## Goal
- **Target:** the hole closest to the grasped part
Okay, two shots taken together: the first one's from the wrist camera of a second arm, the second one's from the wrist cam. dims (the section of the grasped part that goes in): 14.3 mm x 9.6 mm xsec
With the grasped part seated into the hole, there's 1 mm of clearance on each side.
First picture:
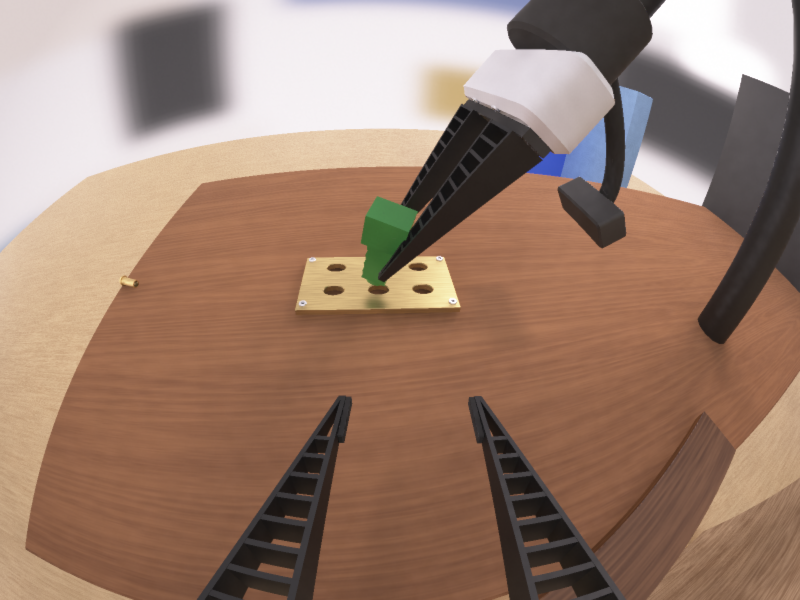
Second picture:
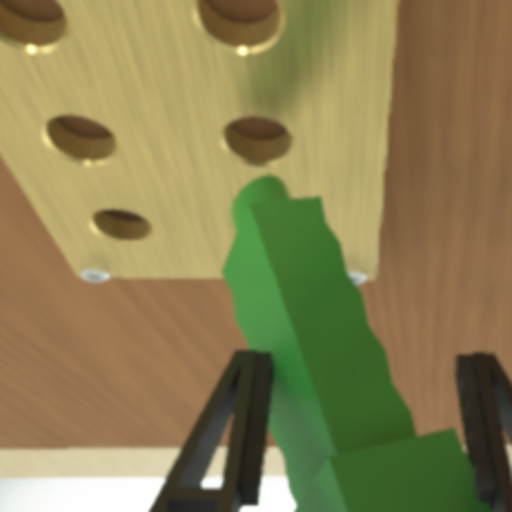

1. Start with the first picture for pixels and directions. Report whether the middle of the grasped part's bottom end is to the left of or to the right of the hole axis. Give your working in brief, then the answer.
Leading end at [374, 280], hole at [378, 289]
Gap along the axis ≈ 9.3 mm
Pushed straight in, it lands at [374, 289]
Its miss has a component of 4.2 px to the left
Scale that way ≈ 1.28 px/mm
Offset = 4.2 / 1.28 = 3.3 mm
So: Left
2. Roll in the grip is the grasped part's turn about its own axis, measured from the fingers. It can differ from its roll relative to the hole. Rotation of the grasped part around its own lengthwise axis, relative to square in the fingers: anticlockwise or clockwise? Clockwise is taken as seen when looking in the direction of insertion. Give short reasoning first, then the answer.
Across its leading end, its midline runs from [366, 276] to [382, 283]
Square in the fingers, that would run from [365, 279] to [383, 280]
So it's rolled about 19° clockwise
So: Clockwise
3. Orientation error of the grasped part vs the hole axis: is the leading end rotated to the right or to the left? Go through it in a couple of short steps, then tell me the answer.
Leading end at [374, 280]
50 mm back along its center line: [385, 239]
If it were straight, that would be at [374, 221]
The difference has a component of 10.4 px to the right
At about 1.53 px/mm, that's 10.4 / 1.53 = 6.8 mm
Its tail end leans asin(6.8 / 50) = 8° that way, so its leading end points to the left
So: Left
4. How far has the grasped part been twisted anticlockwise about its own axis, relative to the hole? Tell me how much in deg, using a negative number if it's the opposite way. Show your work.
Across its leading end, its midline runs from [366, 276] to [382, 283]
Matched to the hole, that would run from [365, 279] to [383, 280]
So it's rolled about 21° clockwise
So: -21
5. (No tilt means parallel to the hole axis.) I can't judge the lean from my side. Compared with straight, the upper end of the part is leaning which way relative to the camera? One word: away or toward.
toward
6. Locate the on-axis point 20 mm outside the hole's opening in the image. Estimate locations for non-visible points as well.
[378, 268]
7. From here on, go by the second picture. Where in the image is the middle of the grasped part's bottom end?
[257, 200]
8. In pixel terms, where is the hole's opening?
[257, 142]
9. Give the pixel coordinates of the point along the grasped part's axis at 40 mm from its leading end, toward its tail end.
[338, 425]
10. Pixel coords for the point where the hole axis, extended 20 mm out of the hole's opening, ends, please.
[250, 252]
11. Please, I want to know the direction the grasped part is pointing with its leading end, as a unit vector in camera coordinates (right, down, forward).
[-0.34, -0.70, 0.63]
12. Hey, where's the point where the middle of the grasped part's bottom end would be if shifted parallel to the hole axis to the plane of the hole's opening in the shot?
[260, 152]
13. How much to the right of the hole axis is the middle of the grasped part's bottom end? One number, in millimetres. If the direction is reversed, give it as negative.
+0.6
